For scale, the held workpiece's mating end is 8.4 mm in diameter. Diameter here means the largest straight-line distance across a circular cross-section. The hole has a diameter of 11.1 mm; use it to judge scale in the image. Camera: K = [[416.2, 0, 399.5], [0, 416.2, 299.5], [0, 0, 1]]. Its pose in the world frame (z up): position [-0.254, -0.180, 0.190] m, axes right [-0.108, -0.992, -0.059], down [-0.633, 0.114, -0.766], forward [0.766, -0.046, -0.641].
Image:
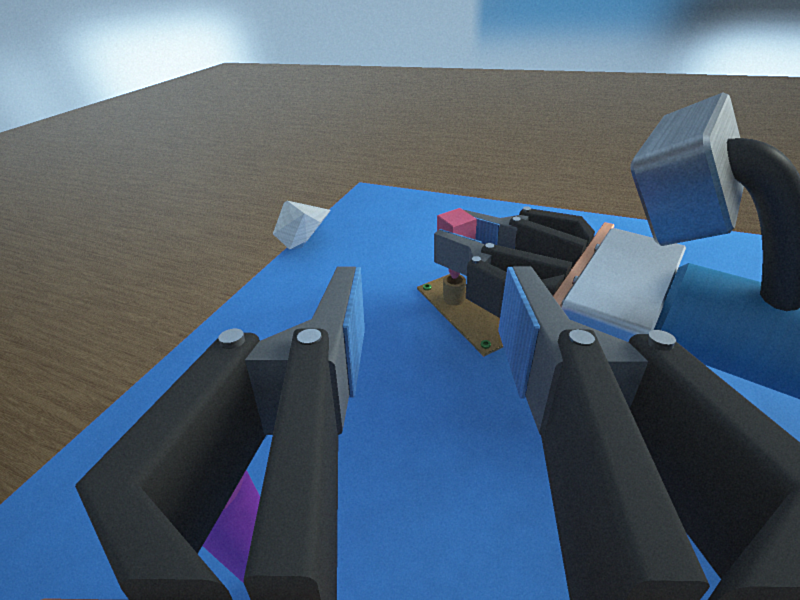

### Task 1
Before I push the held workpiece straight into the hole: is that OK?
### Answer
Yes. It's lined up and straight, so slide it straight in.
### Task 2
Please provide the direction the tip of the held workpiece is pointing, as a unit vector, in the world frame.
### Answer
[0.00, 0.00, -1.00]
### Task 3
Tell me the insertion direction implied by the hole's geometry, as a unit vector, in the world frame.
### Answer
[0.00, 0.00, -1.00]
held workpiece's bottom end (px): (454, 276)
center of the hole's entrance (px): (454, 279)
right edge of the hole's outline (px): (462, 279)
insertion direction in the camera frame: [0.06, 0.77, 0.64]
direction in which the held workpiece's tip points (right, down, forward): [0.06, 0.77, 0.64]
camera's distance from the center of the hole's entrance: 28.3 cm
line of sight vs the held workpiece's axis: 53°
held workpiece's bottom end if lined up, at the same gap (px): (454, 276)
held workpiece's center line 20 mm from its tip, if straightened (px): (455, 251)
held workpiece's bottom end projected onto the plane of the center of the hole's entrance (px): (454, 279)
